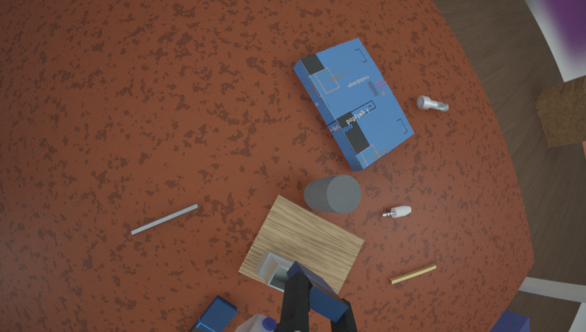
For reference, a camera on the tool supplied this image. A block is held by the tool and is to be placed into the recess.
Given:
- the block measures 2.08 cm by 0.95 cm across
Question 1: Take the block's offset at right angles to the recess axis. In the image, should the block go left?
Yes
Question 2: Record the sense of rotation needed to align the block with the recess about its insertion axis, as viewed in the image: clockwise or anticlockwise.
anticlockwise
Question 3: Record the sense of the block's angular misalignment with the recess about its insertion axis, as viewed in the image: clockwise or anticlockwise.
clockwise
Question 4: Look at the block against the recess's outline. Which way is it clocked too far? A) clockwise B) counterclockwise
A
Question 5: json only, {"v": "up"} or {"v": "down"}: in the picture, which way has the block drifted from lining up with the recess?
{"v": "up"}
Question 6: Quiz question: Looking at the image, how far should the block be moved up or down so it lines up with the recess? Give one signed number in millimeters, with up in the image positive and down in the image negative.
-12.8 mm
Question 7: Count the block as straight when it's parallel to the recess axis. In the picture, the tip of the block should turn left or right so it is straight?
left
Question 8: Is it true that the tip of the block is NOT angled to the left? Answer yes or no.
yes
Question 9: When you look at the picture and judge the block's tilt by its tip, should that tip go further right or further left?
The tip should go further left.
